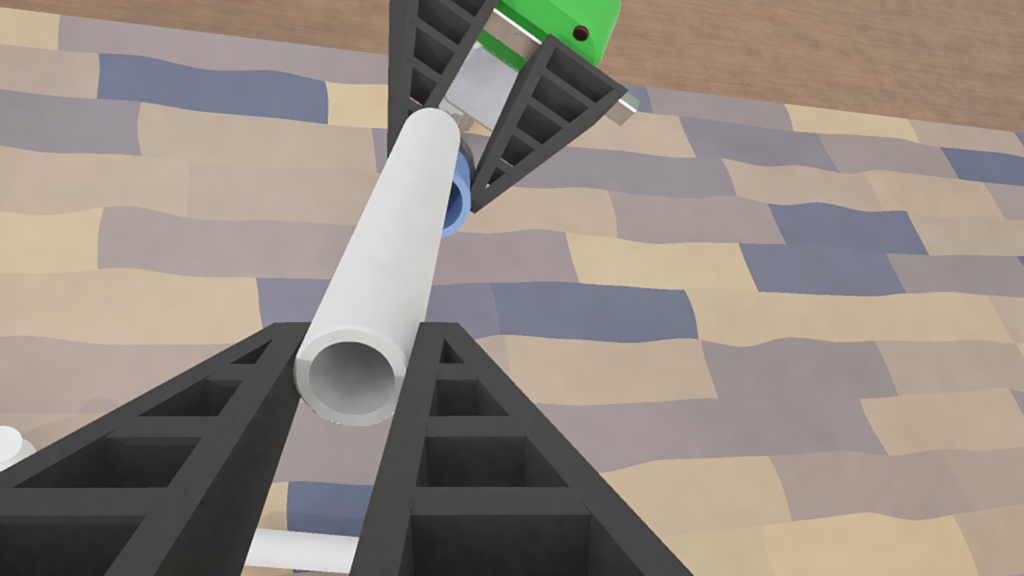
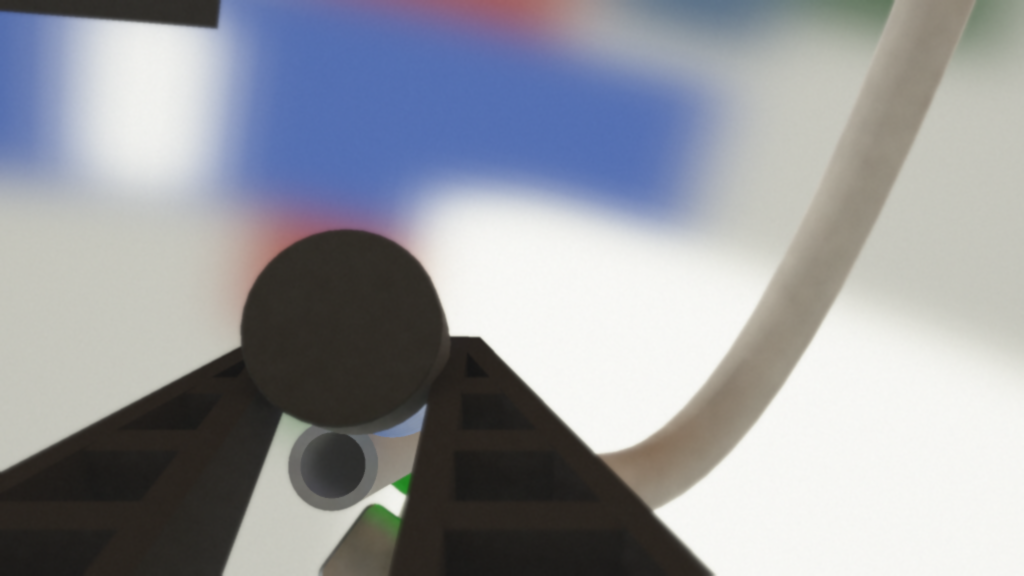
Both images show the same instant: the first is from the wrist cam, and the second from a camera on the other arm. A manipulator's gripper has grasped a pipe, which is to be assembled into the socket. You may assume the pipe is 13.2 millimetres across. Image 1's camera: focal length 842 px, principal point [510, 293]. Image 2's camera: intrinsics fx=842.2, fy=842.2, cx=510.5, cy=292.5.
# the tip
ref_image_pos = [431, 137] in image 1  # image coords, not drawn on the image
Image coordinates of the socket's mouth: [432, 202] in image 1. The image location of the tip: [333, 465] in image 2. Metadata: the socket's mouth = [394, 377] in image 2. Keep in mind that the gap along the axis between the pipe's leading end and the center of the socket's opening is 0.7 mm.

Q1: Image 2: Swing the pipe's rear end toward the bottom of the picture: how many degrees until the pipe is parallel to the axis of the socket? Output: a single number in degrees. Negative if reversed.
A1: +5
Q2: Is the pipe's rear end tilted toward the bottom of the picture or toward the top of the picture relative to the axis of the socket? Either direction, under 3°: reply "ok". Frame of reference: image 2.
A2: up
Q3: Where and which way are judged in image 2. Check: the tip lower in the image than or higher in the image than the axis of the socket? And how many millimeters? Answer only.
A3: lower, 13 mm
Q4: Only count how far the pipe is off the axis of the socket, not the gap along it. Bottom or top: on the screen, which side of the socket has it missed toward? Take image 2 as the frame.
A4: bottom
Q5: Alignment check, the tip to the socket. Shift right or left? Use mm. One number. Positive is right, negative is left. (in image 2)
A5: +9
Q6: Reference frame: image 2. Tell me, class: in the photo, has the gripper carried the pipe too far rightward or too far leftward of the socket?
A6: It has carried it too far leftward.
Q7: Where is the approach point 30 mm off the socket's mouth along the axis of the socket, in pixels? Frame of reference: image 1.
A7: [428, 240]
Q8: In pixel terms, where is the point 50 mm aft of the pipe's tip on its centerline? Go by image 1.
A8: [407, 209]
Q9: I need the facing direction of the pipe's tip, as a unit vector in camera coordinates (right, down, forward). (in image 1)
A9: [0.00, -0.42, 0.91]
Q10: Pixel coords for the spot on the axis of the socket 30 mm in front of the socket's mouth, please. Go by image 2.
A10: [416, 398]
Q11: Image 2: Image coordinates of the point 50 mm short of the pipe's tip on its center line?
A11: [383, 451]
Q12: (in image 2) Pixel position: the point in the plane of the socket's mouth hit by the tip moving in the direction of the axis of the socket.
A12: [332, 464]
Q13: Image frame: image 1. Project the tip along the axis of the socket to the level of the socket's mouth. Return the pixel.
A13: [431, 136]
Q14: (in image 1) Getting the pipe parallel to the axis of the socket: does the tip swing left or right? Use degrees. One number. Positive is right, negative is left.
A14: -3
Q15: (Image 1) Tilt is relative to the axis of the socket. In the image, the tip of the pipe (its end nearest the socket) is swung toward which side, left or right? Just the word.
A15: right
